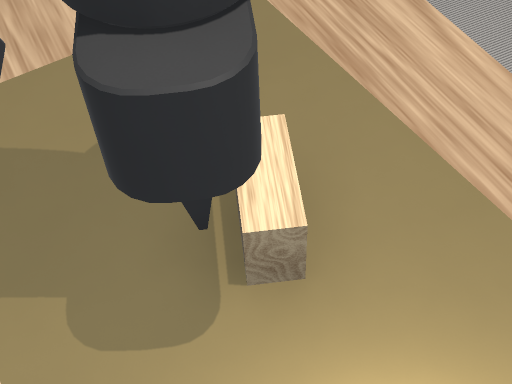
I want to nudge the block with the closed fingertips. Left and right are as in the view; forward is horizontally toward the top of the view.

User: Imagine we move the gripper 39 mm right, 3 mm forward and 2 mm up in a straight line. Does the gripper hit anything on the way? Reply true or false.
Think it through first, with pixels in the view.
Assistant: Path of the gripper's tip: (202, 220) to (279, 211)
Height above the table: 16 mm to 19 mm
After 13 mm, a finger hits the block at (239, 202).
Answer: true
